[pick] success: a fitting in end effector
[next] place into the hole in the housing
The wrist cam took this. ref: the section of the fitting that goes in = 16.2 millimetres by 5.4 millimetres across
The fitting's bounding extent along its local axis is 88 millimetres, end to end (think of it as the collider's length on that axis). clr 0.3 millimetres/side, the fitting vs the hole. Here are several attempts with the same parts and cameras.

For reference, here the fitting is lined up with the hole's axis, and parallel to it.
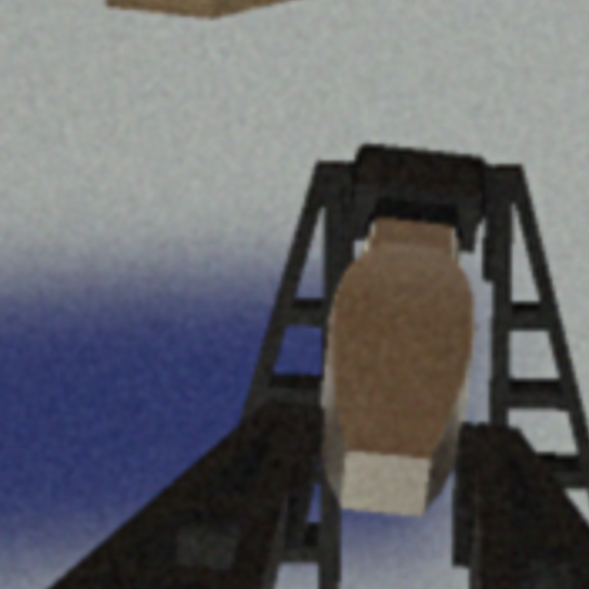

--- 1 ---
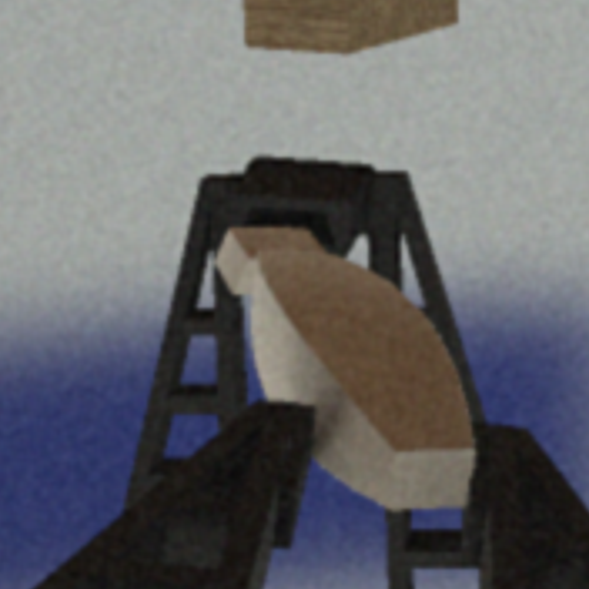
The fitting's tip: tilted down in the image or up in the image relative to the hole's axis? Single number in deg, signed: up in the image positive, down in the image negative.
1
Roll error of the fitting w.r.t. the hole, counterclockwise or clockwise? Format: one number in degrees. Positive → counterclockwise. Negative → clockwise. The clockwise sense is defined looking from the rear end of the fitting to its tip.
-4
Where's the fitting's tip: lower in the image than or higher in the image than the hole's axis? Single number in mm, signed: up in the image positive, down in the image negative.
3
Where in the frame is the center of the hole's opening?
(287, 226)
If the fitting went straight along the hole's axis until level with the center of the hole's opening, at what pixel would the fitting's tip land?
(288, 210)
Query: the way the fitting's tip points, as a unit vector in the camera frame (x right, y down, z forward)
[-0.33, -0.22, 0.92]

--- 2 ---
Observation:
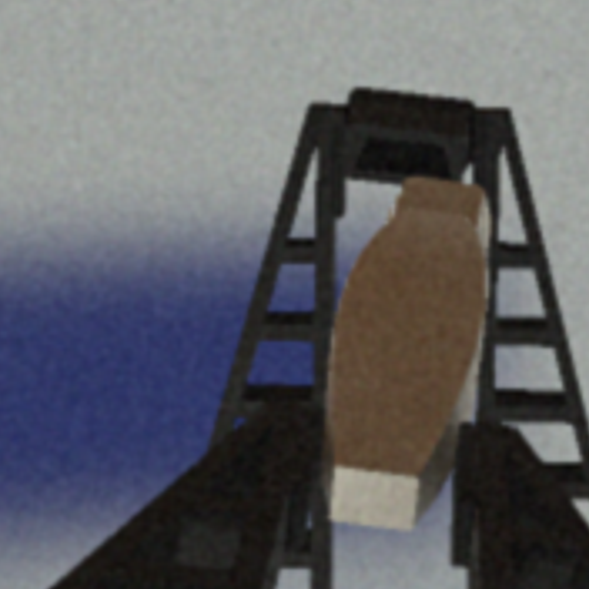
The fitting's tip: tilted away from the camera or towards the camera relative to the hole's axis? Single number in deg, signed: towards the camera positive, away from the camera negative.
5
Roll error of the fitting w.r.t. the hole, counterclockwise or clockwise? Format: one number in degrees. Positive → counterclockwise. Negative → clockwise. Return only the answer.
0
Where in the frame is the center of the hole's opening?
(404, 158)
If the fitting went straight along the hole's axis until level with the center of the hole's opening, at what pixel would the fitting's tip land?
(446, 161)
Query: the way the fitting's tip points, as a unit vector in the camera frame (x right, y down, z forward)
[0.06, -0.32, 0.94]

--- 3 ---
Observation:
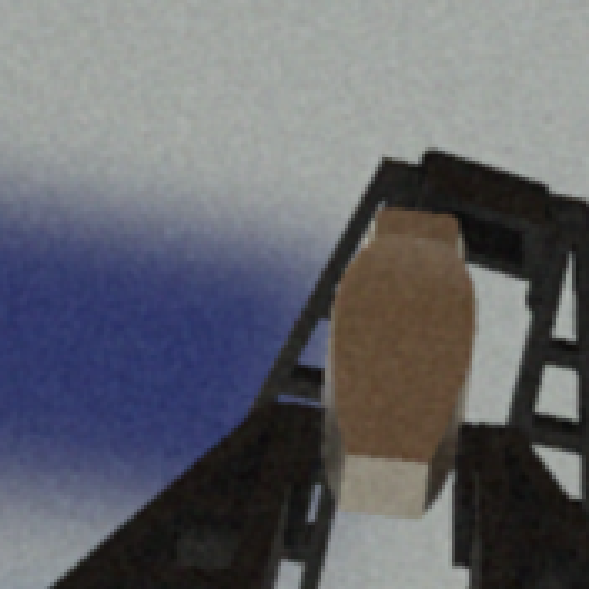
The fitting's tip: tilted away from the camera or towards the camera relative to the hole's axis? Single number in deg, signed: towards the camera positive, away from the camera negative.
1
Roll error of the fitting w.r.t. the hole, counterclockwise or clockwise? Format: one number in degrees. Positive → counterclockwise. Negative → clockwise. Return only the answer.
11
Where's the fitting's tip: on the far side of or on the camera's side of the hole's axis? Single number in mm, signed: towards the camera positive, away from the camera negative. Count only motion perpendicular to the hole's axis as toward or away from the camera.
2
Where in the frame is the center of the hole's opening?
(479, 236)
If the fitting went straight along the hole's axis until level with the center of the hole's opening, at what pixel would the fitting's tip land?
(417, 219)
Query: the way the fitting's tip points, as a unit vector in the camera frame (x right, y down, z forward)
[0.00, -0.25, 0.97]

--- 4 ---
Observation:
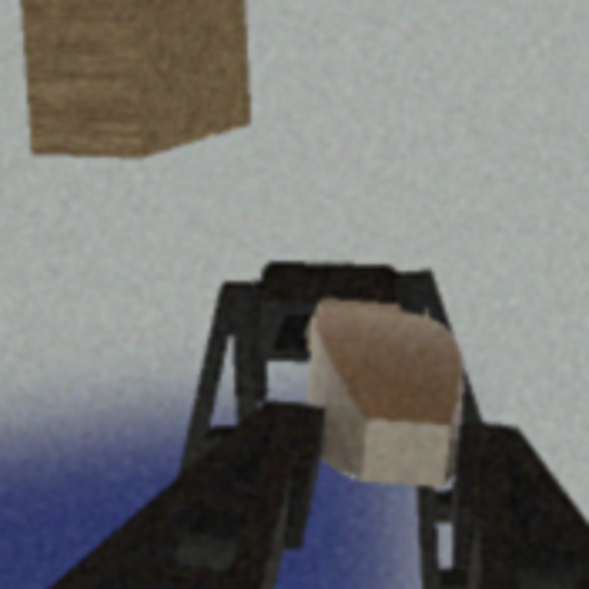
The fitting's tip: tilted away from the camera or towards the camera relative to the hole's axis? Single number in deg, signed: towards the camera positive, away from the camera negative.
-7
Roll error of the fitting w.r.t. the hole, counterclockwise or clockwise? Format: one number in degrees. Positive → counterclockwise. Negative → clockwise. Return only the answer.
-4
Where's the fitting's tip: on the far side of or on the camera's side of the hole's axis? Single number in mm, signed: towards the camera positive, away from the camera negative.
4
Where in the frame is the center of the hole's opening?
(325, 333)
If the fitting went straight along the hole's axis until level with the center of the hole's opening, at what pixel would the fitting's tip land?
(357, 313)
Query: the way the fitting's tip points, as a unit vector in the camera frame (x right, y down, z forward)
[-0.14, -0.04, 0.99]

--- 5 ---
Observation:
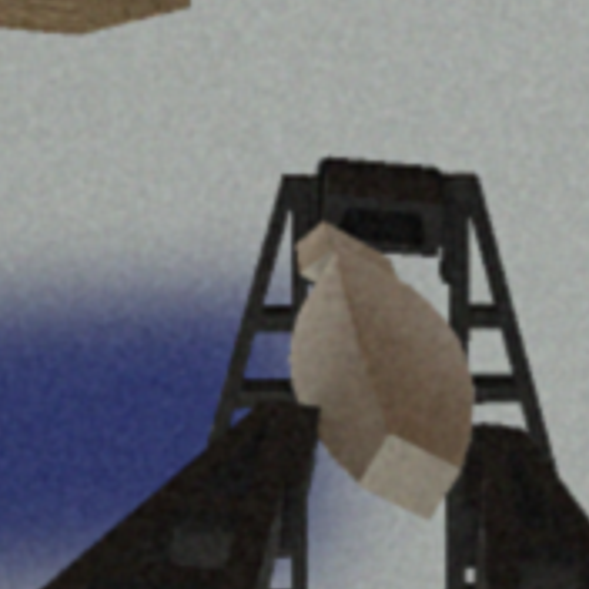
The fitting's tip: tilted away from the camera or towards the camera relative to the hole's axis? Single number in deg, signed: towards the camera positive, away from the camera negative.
-1
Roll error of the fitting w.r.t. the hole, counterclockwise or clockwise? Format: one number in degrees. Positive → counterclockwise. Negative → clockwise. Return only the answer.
-25
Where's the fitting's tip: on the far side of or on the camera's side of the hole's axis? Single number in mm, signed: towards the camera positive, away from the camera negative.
4
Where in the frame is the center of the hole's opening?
(382, 226)
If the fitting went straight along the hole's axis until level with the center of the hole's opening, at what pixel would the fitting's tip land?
(345, 209)
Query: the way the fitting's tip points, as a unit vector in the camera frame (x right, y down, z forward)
[-0.16, -0.19, 0.97]

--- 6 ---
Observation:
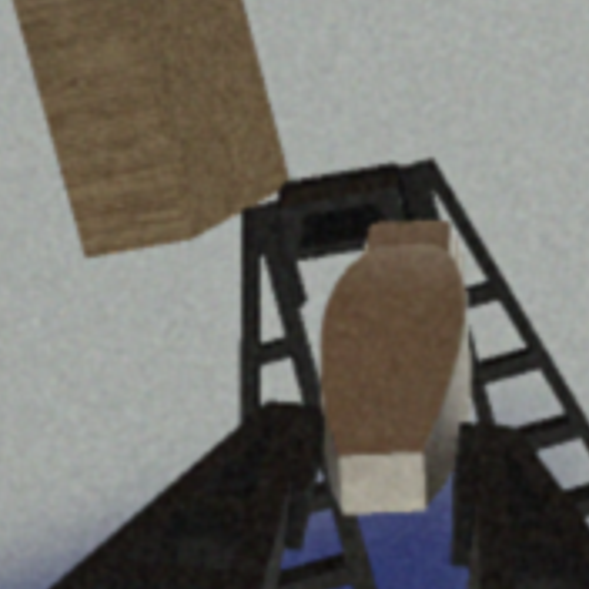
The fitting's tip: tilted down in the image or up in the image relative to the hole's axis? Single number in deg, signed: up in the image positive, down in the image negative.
6
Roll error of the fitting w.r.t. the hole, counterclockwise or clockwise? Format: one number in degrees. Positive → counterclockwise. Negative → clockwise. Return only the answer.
-7
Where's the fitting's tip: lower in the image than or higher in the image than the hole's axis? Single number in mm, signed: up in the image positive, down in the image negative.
3
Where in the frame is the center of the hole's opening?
(343, 225)
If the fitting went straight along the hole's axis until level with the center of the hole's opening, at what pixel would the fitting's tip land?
(408, 209)
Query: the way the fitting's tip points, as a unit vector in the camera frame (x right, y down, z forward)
[-0.01, -0.23, 0.97]

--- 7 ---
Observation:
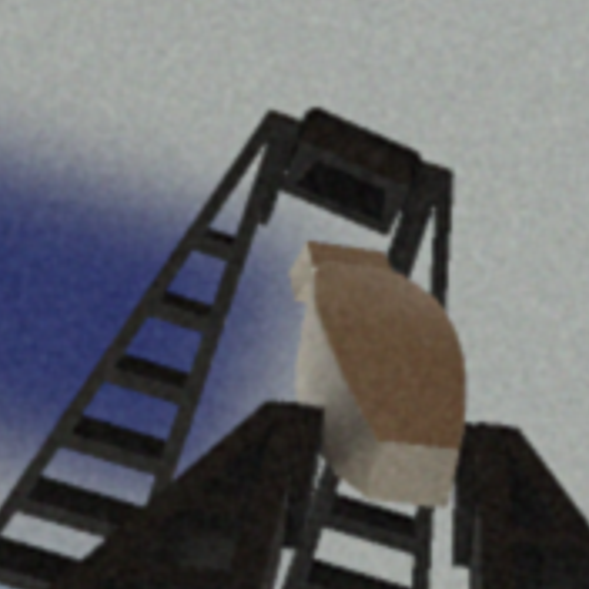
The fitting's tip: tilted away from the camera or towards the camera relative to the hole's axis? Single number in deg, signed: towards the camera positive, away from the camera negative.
-5
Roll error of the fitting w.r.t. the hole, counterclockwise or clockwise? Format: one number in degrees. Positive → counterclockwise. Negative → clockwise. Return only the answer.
14
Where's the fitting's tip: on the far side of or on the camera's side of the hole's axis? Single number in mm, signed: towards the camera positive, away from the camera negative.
-4
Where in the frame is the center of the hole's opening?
(344, 189)
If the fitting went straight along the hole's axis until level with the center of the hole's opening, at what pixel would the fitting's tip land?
(353, 212)
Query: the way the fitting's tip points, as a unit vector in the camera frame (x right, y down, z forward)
[-0.18, -0.18, 0.97]
